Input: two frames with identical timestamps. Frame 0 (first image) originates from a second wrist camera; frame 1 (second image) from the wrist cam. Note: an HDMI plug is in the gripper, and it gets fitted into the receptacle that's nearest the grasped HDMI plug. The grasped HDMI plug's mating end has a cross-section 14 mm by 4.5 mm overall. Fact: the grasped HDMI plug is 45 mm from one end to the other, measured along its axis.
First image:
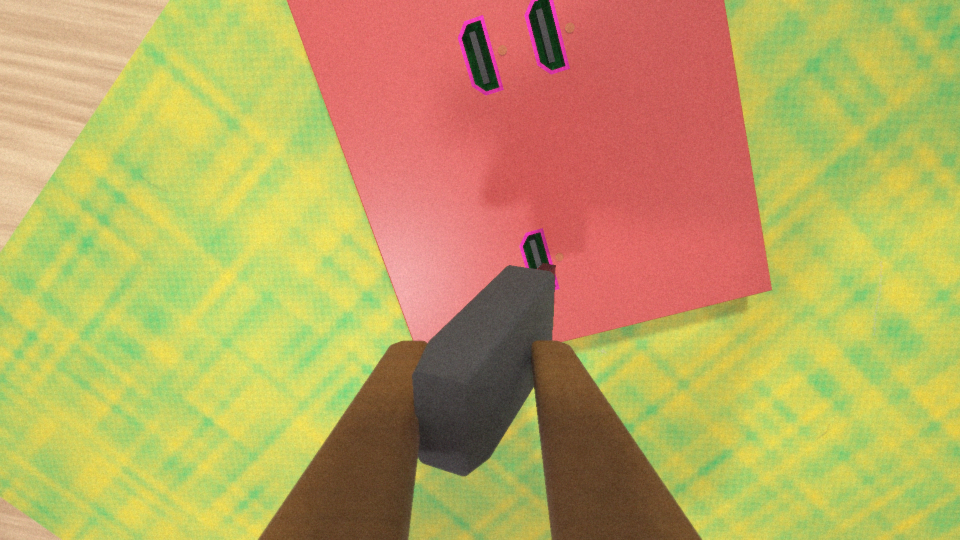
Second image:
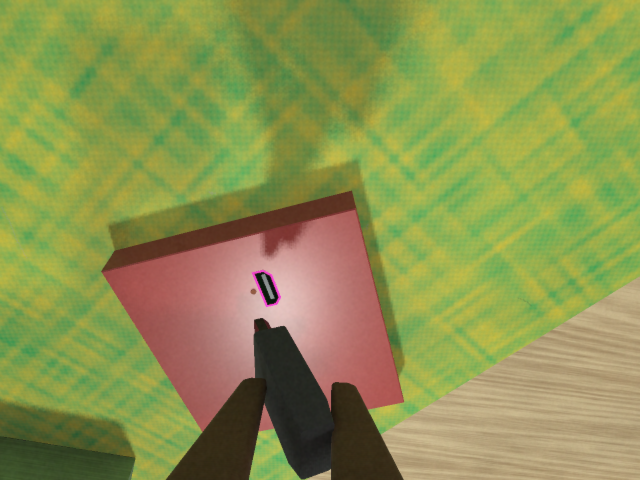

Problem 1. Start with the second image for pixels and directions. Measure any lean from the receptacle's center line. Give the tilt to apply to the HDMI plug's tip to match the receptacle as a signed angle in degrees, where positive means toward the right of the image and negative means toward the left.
+20°

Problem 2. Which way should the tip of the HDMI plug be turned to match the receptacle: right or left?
Right

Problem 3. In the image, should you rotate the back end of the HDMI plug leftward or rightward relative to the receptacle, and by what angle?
Leftward, 20°

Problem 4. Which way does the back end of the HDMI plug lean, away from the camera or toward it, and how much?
Toward the camera, 8 degrees.

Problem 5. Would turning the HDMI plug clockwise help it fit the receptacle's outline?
No.

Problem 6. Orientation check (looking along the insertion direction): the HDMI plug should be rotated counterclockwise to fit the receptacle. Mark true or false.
True
